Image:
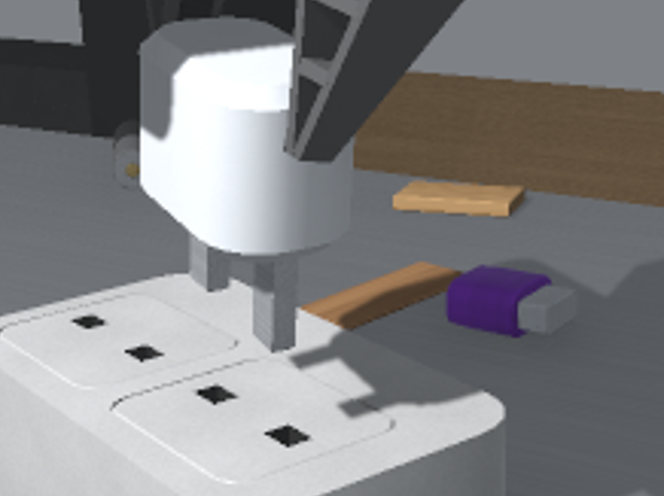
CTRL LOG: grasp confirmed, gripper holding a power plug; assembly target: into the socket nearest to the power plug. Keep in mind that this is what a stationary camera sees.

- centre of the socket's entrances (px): (250, 414)
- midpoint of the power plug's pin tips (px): (240, 312)
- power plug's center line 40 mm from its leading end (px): (246, 69)
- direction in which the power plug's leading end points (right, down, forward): [-0.08, 0.90, 0.43]
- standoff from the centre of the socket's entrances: 18 mm
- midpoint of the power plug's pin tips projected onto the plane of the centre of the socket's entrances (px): (248, 416)
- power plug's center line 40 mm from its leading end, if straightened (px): (221, 60)
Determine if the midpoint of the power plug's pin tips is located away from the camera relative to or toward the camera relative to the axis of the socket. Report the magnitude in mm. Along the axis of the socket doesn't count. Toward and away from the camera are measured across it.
toward, 1 mm
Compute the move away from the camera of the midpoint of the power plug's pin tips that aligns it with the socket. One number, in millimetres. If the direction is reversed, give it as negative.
1
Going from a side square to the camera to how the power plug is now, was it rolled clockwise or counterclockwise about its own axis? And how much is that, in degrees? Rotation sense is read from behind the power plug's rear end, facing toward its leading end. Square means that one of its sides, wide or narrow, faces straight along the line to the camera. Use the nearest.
counterclockwise, 27°
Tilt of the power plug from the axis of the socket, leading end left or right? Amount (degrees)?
left, 5°
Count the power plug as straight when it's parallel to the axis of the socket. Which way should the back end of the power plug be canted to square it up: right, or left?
It should be canted left.
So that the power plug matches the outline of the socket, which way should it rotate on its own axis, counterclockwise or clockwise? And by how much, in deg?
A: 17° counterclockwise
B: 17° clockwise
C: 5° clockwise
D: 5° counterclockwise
D
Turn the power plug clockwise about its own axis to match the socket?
no
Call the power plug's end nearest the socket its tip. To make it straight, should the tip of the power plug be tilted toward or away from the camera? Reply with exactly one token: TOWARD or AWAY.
TOWARD
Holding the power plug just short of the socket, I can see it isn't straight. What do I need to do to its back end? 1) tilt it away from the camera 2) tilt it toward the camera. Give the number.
1
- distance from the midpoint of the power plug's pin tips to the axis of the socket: 1 mm
